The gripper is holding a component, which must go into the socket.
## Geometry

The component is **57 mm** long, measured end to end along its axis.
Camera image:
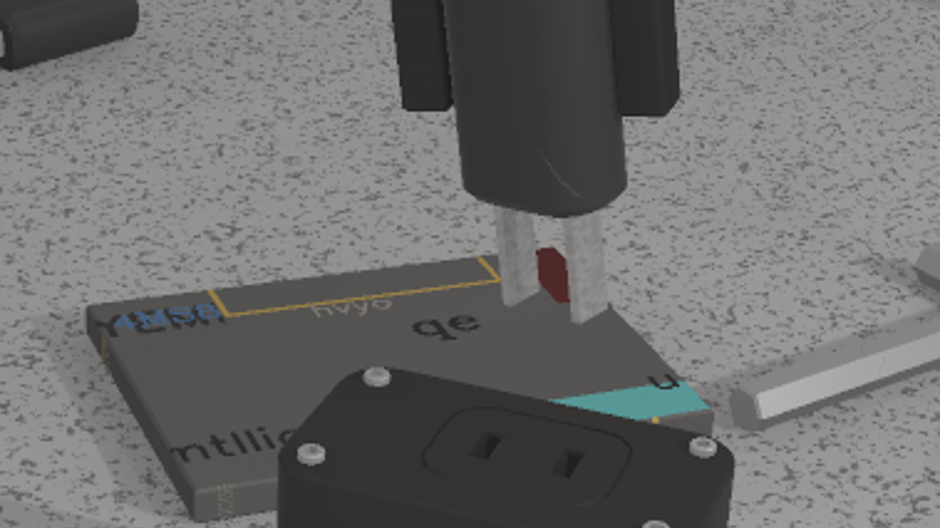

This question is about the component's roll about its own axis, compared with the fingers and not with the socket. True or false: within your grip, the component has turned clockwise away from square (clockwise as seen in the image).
True

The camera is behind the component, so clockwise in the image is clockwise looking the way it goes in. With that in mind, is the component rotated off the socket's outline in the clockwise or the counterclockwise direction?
It's rotated off in the clockwise direction.

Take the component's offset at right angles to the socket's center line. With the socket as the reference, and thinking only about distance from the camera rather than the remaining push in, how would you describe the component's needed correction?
Further from the camera

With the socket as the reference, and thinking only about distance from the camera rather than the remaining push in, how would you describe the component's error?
Closer to the camera than the target

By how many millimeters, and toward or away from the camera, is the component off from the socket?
2.0 mm toward the camera.

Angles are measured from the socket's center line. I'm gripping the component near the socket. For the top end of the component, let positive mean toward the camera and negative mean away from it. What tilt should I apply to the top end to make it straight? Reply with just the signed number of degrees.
3

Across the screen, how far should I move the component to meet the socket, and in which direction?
2.5 mm to the left

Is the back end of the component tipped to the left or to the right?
left

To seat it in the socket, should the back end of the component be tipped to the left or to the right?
right
